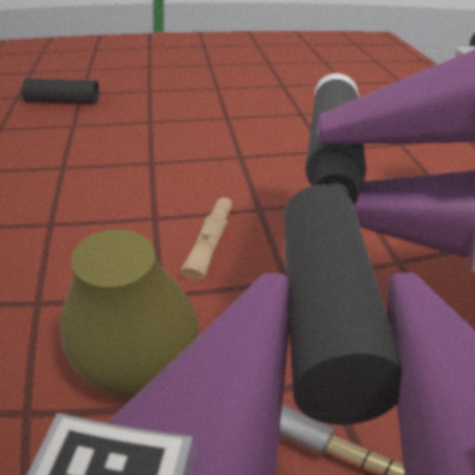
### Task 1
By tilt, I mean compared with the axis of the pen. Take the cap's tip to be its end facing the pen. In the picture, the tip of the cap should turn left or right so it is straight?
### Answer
right
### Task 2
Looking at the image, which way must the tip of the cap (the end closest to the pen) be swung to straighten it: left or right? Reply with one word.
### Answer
right
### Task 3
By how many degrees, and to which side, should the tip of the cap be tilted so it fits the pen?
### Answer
6° to the right
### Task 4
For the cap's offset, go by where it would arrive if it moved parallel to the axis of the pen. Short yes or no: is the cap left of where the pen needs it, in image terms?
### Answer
Yes
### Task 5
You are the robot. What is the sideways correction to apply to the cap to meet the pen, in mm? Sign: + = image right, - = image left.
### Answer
+4 mm
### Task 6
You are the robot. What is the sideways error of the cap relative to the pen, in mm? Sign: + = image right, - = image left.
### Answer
-4 mm
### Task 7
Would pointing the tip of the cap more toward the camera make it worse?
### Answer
No
